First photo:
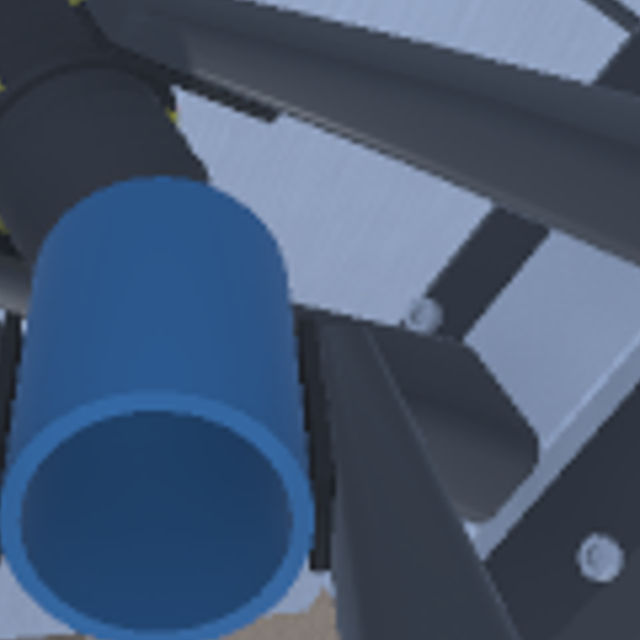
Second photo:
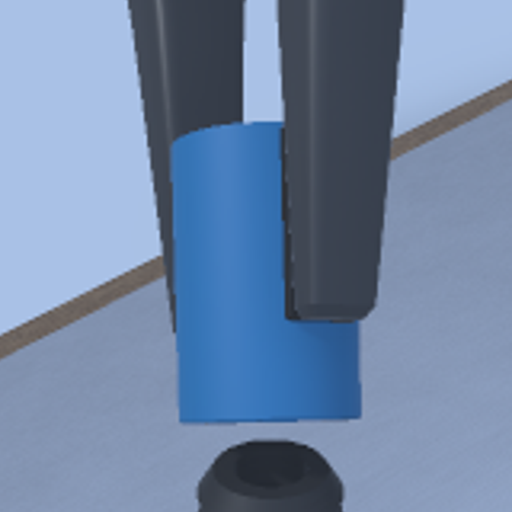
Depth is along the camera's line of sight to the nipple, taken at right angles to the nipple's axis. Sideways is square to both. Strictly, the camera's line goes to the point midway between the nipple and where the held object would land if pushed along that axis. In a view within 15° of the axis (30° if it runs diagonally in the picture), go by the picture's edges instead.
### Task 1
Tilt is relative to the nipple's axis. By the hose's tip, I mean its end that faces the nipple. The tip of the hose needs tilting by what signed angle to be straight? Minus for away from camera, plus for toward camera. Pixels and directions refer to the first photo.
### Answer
+24.2°
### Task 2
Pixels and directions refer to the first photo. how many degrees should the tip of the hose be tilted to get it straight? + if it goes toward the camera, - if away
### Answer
+24.2°
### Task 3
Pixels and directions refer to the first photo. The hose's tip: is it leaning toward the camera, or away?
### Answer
away
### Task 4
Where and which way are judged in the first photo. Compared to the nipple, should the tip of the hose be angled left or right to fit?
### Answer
Left.
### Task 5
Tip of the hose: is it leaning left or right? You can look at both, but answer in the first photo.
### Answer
Right.
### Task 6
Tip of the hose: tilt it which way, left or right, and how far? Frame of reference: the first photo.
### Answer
15.8° to the left
